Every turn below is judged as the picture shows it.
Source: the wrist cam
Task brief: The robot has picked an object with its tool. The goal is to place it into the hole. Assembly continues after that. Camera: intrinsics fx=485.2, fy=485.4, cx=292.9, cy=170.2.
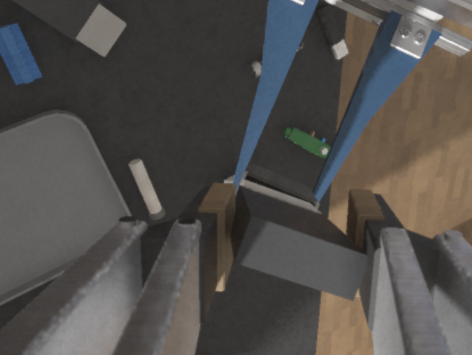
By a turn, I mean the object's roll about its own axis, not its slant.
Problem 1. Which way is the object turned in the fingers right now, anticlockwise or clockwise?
Clockwise
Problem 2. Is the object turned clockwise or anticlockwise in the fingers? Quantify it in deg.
Clockwise, 19 degrees
